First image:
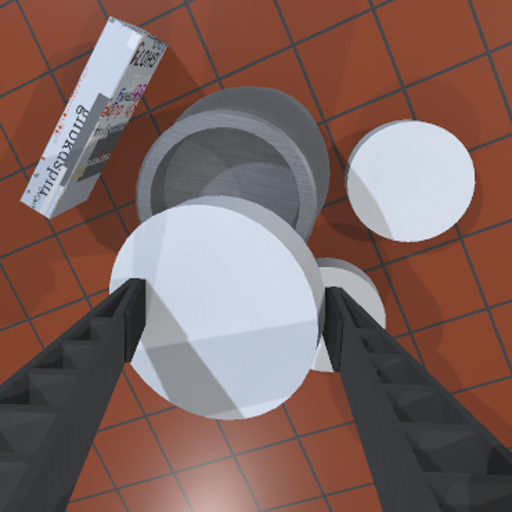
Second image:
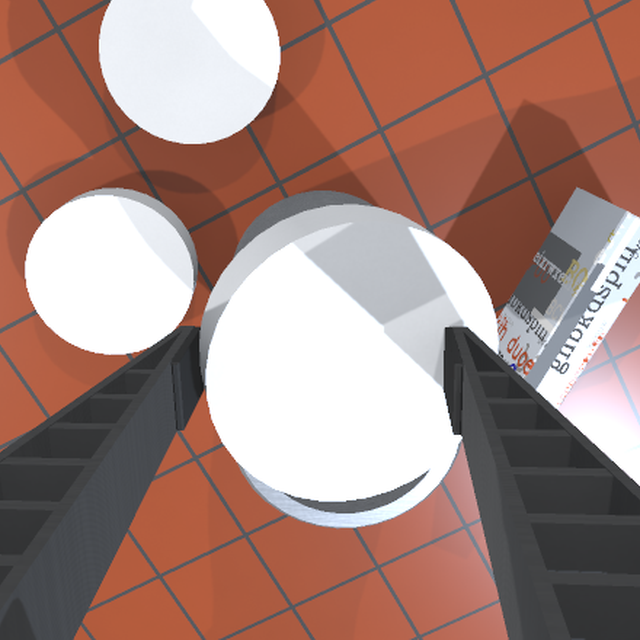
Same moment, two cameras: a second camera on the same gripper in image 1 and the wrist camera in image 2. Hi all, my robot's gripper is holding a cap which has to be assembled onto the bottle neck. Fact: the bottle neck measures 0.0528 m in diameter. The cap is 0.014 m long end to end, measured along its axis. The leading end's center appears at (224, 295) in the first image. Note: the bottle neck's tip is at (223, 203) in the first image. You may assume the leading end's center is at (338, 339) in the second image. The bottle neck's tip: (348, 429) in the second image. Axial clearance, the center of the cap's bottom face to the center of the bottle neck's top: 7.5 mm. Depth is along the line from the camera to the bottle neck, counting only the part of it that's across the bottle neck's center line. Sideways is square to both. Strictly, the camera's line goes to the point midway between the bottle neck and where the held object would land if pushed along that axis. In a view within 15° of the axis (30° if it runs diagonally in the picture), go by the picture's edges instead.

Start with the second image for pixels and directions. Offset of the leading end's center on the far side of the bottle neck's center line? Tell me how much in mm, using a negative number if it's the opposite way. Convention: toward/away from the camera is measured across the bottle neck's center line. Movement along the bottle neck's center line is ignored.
-25
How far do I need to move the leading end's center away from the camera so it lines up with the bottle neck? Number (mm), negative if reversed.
+25
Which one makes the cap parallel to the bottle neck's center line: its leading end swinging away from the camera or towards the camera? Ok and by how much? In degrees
3.5° away
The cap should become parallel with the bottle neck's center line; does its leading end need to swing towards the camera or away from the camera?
Away
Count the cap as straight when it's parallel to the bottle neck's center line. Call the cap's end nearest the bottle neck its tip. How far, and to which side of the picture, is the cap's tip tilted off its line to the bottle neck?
10.8° to the left
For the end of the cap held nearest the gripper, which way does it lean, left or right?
right
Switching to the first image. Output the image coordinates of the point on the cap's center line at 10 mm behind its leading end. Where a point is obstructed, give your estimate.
(210, 309)
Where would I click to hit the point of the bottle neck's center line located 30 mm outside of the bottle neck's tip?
(202, 234)
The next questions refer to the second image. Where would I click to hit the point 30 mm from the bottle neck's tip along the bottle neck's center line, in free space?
(362, 511)
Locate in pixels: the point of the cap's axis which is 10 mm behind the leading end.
(353, 360)
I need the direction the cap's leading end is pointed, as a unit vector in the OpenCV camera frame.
[-0.23, -0.28, 0.93]
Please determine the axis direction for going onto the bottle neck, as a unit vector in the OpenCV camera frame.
[-0.03, -0.27, 0.96]
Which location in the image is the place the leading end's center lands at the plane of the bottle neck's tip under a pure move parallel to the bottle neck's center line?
(336, 326)
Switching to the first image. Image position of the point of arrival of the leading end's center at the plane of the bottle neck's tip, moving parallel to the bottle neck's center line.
(228, 284)
